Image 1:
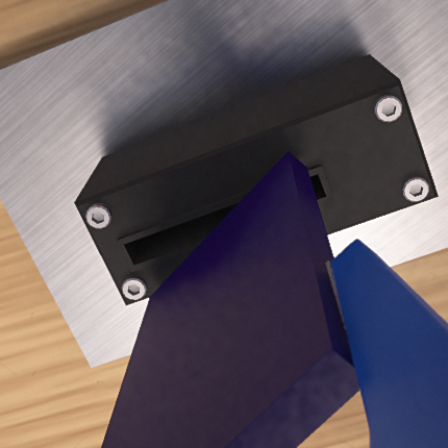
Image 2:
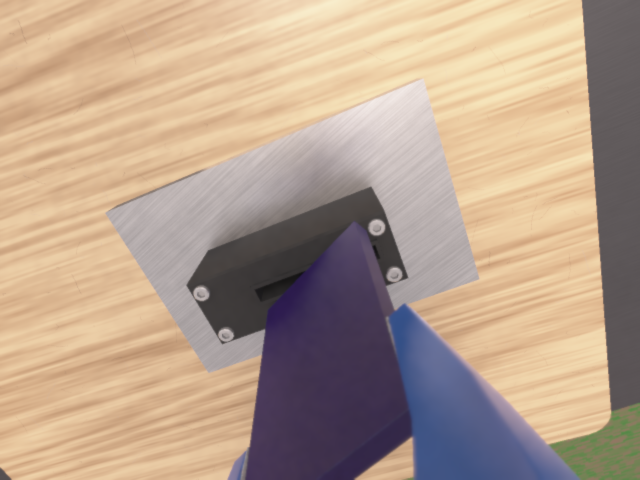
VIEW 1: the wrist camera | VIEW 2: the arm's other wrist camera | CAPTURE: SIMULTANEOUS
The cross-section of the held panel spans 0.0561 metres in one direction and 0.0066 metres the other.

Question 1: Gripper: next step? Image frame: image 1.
Tilt the held panel's tail end 3° to the far side, pivoting on its tip. Turn it 27° clockwise, as seen from its tail end. Shift the held panel 0.8 mm left and 2.5 mm to the near side. Then guide it straight in.
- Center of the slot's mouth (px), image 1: (223, 220)
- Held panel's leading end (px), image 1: (225, 233)
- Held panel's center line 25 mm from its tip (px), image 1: (221, 275)
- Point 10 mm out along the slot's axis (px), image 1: (222, 237)
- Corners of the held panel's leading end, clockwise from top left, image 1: (288, 150), (307, 167), (167, 311), (149, 296)
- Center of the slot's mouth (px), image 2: (316, 274)
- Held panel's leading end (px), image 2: (314, 271)
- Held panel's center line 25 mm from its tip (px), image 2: (316, 306)
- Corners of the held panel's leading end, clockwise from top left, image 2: (354, 220), (366, 230), (279, 317), (267, 309)
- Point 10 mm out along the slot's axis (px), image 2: (316, 285)
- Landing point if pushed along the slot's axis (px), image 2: (314, 269)
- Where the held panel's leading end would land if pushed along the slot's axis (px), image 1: (226, 229)
